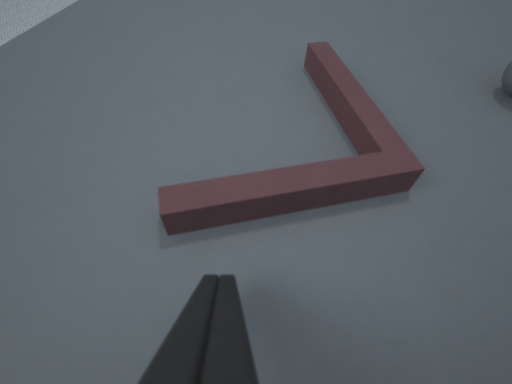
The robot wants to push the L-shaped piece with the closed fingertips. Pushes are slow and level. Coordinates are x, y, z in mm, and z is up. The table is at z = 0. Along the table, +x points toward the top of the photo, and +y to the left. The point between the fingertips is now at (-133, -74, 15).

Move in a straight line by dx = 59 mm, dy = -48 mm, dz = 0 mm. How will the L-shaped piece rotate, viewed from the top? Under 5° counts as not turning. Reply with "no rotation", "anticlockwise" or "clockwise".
no rotation

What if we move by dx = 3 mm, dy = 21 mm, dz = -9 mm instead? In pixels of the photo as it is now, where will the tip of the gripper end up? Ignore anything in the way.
(173, 289)
